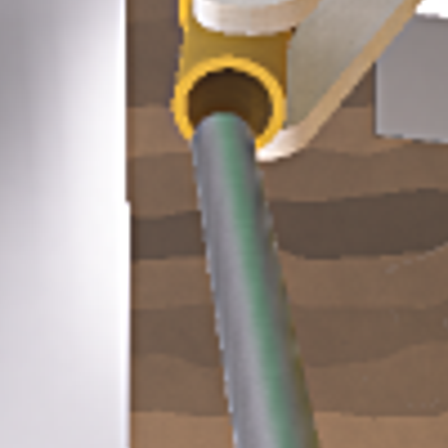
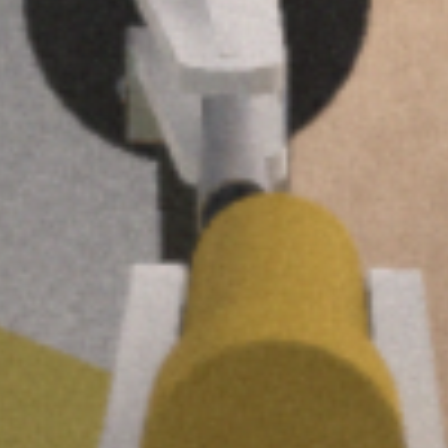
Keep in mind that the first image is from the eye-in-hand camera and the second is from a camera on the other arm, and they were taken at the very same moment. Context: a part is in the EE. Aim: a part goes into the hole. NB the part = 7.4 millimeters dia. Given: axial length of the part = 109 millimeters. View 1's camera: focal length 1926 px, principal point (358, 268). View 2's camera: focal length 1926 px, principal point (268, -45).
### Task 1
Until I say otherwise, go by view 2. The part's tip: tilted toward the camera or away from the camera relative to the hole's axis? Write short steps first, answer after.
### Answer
Tip at (236, 218)
50 mm back along its center line: (231, 150)
If it were straight, that would be at (248, 98)
The difference has a component of 52.8 px away from the camera
At about 8.35 px/mm, that's 52.8 / 8.35 = 6.3 mm
Its tail end leans asin(6.3 / 50) = 7° that way, so its tip points toward the camera
So: toward
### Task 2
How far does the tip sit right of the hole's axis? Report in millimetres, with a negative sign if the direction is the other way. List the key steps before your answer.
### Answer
Tip at (236, 218), hole at (276, 274)
Gap along the axis ≈ 16.9 mm
Pushed straight in, it lands at (231, 276)
Its miss has a component of 45.5 px left
Scale that way ≈ 12.14 px/mm
Offset = 45.5 / 12.14 = 3.7 mm
So: -3.7
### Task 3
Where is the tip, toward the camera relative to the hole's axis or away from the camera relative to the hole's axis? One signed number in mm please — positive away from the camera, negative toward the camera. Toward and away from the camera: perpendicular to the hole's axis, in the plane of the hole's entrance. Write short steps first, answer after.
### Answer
View 2: tip at (236, 218), hole at (276, 274)
View 1: tip at (222, 142), hole at (229, 107)
Let g be the gap along the axis, d the offset away from view 2's camera, and s the offset to the right in view 2
s ≈ -3.7 mm
In view 2 it looks 5.0 mm out along the axis: 0.31 g - 0.95 d - 0.04 s = 5.0
In view 1 it looks 4.1 mm out along the axis: 0.44 g - 0.16 d + 0.88 s = 4.1
Solving: g = 16.9 mm, d = 0.4 mm
So: 0.4
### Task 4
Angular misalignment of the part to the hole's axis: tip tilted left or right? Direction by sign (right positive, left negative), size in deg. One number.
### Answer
2
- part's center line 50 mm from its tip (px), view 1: (262, 364)
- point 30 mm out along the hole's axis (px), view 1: (216, 226)
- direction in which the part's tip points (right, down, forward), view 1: [-0.14, -0.47, 0.87]
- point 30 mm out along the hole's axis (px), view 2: (278, 179)
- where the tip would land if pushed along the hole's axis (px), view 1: (229, 80)
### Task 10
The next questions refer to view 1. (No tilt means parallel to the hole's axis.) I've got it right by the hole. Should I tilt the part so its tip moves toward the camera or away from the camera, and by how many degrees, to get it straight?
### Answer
Tip toward the camera, 3°
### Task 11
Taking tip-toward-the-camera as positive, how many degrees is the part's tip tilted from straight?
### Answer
-3 degrees
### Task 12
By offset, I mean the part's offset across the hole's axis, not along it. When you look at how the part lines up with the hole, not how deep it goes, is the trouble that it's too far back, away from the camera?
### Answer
No
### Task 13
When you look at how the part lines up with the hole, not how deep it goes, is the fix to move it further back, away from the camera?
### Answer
Yes
